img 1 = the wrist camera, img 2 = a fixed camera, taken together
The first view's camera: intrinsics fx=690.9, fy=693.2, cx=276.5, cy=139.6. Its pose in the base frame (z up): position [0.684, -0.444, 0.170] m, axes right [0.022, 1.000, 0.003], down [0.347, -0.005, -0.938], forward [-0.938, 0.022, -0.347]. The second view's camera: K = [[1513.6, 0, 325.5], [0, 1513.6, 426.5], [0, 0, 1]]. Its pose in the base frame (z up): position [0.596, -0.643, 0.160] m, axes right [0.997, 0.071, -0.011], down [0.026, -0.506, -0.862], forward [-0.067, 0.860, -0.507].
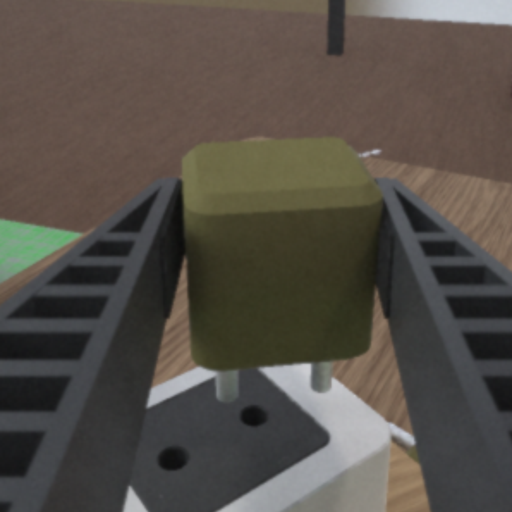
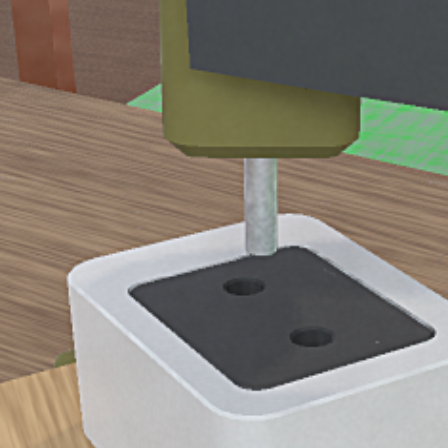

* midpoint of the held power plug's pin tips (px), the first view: [274, 391]
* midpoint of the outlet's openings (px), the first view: [215, 436]
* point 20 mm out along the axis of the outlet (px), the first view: [212, 352]
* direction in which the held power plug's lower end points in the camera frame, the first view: [-0.01, 0.93, 0.38]
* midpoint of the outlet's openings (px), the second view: [277, 310]
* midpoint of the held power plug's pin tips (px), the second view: [259, 225]
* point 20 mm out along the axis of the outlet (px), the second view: [273, 175]
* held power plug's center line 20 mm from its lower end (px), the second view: [260, 90]
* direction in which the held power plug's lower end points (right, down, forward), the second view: [-0.02, 0.86, 0.50]
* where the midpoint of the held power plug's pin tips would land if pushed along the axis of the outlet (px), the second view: [261, 274]
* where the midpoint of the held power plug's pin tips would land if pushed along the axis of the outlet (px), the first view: [274, 422]
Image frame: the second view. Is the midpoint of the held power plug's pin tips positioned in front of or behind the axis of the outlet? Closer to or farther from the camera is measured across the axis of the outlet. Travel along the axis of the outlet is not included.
behind
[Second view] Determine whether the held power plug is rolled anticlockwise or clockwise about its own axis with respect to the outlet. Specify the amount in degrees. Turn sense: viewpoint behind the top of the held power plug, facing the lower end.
clockwise, 28°
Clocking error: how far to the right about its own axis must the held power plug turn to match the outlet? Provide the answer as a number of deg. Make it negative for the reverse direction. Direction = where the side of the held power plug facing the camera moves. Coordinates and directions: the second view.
28
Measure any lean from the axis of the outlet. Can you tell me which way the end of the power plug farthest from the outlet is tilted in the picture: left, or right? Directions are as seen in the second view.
Right
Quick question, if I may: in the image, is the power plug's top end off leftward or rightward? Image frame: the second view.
It is off 2° rightward.
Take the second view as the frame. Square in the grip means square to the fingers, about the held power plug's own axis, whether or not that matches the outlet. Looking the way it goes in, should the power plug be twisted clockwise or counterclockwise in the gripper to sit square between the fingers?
It should be twisted clockwise in the gripper.
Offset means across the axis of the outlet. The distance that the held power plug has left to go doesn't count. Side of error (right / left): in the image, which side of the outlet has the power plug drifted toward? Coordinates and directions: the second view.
Left
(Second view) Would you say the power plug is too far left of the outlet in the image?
Yes
